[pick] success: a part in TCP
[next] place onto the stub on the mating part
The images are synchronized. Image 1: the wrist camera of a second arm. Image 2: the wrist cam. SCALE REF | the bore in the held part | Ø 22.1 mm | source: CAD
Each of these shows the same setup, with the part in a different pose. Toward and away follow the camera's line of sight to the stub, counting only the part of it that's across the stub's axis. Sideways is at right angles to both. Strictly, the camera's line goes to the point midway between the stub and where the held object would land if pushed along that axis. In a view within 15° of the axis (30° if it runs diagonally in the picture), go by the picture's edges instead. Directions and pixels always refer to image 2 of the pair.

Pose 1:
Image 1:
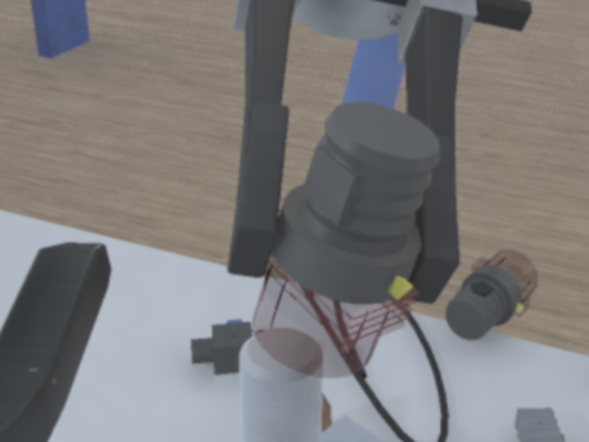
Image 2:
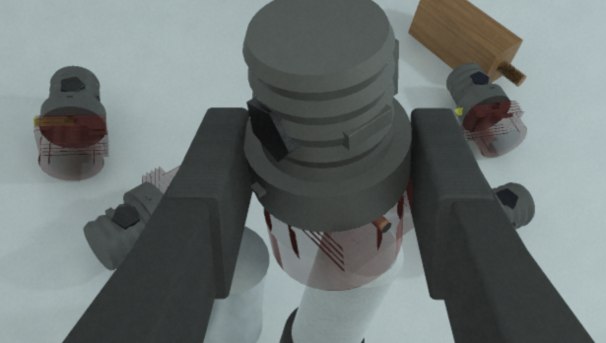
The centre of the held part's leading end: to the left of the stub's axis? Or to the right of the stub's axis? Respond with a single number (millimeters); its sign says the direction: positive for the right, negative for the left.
-7.4
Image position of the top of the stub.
[364, 245]
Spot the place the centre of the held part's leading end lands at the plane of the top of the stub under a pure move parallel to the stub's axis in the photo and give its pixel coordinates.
[332, 243]

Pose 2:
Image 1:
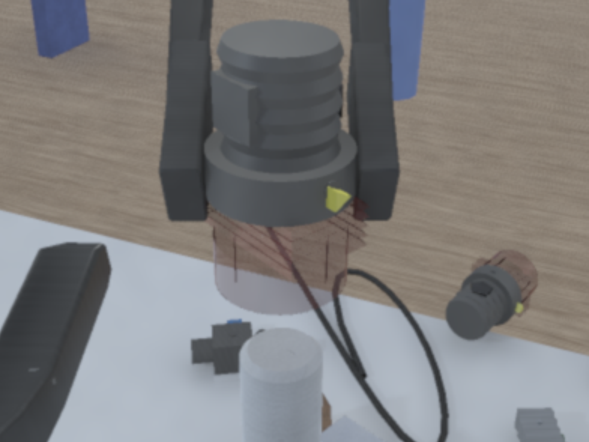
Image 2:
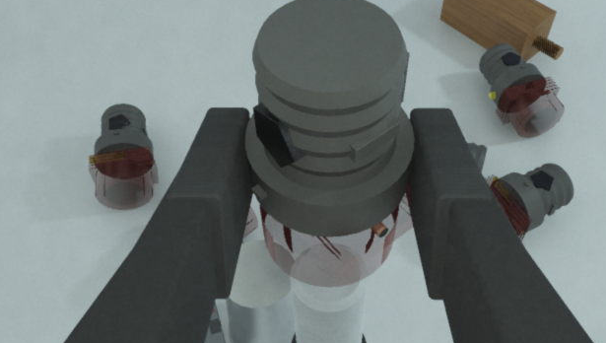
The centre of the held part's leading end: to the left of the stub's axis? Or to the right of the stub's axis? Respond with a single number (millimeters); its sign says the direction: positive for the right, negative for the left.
0.0
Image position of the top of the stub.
[329, 272]
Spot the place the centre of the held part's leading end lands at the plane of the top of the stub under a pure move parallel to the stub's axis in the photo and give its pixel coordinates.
[329, 272]

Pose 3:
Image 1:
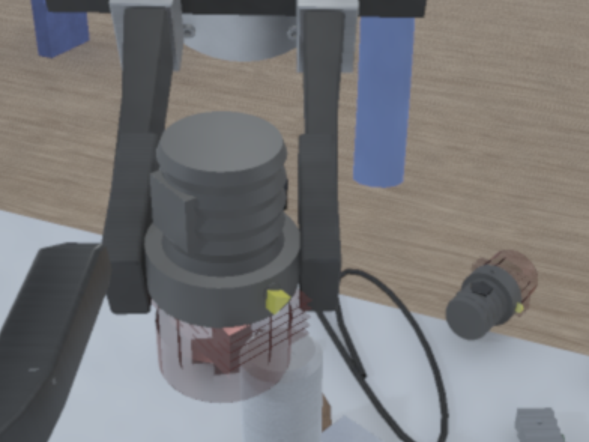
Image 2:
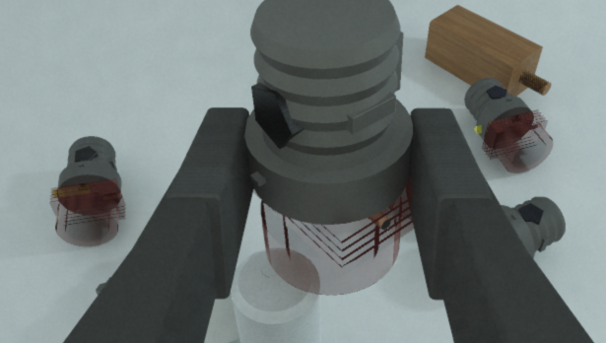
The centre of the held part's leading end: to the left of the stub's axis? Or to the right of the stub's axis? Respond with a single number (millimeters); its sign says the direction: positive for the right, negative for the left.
13.9
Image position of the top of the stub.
[274, 279]
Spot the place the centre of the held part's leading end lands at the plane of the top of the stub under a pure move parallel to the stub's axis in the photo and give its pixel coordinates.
[332, 253]

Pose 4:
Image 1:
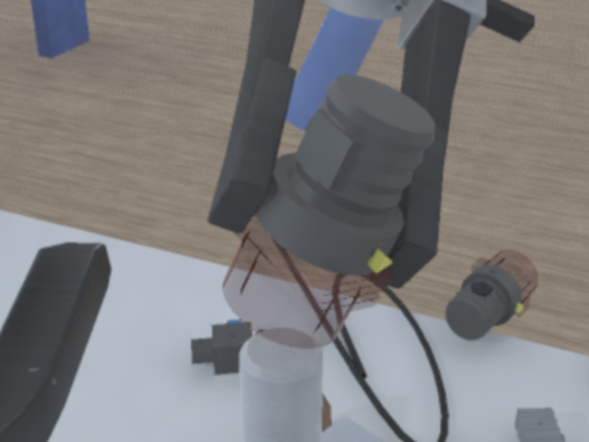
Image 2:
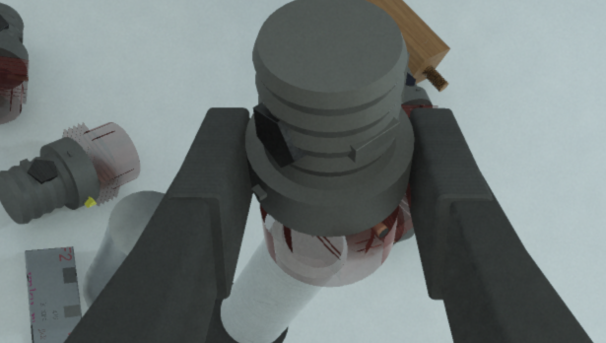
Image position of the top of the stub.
[313, 237]
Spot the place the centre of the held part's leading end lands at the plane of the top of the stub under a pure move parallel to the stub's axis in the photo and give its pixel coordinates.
[312, 249]
